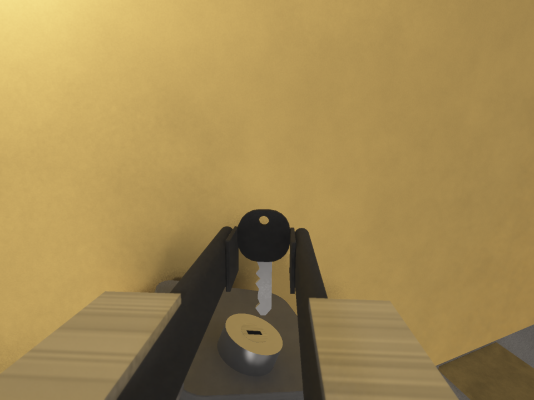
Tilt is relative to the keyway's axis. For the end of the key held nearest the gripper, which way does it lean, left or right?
left
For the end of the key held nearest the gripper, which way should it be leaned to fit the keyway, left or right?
right
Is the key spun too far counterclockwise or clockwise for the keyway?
Clockwise
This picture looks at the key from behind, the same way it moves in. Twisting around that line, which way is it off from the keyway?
Clockwise.
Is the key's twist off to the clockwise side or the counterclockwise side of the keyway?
clockwise
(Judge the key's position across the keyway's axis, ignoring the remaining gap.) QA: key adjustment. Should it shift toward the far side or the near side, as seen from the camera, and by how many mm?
Far side, 7.3 mm
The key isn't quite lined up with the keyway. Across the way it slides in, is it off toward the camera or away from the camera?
toward
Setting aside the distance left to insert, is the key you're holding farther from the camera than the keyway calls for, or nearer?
Nearer
